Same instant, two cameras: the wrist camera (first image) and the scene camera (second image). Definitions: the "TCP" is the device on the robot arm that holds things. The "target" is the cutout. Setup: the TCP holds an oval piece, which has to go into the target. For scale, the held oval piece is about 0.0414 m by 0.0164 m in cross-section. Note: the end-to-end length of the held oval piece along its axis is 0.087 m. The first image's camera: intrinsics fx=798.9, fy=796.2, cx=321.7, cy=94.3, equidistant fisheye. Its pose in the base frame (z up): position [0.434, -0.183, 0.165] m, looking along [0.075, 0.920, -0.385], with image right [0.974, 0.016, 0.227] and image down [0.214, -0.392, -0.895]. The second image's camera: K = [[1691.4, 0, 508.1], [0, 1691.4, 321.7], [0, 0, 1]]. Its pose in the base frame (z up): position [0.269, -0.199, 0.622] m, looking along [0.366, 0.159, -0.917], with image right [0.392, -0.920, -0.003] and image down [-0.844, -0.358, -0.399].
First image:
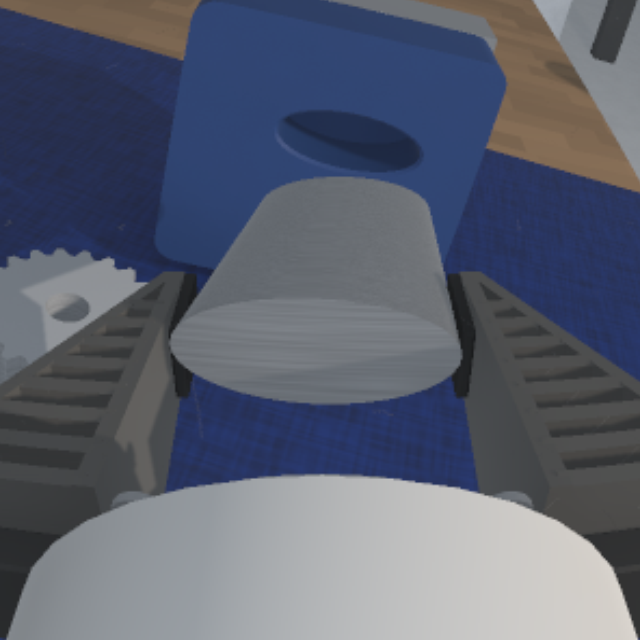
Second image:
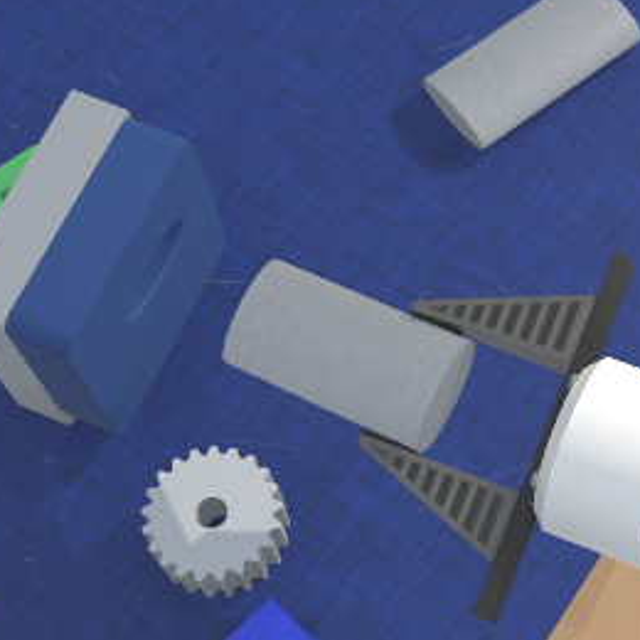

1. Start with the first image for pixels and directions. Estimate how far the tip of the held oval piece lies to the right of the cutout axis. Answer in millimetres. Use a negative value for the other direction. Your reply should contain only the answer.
-1.7

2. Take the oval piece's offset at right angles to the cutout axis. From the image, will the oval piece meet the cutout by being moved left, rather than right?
No

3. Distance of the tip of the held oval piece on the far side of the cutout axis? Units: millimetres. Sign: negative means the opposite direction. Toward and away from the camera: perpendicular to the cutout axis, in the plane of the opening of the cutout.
-2.2

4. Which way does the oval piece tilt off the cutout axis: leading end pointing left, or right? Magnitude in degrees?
3° right

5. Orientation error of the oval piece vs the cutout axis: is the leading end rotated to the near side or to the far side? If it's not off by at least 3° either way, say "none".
Far side

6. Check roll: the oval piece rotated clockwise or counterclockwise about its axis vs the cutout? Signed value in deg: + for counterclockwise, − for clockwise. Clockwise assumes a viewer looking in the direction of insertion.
13

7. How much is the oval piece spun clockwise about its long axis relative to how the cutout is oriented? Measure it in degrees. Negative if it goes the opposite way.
-13

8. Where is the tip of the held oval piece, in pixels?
(344, 209)

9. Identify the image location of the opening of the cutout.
(349, 144)

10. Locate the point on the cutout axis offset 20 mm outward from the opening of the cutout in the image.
(350, 177)

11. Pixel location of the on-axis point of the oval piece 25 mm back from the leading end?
(338, 236)

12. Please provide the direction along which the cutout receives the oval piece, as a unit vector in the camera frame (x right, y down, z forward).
[0.02, -0.39, 0.92]

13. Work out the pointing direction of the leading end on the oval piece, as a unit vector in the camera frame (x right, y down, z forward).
[0.08, -0.09, 0.99]

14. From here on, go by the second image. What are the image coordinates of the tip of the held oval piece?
(251, 310)

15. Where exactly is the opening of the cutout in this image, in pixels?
(156, 268)

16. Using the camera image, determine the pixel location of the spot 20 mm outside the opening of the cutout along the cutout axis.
(205, 287)

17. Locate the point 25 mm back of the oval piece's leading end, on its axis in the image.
(305, 334)

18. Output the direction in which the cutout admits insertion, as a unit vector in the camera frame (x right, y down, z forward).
[-0.92, -0.36, 0.16]

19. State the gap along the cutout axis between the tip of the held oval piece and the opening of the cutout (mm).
40.2

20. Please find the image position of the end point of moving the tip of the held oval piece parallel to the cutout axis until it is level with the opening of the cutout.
(152, 271)

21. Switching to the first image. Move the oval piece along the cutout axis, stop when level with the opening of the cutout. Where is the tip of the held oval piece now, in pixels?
(343, 137)
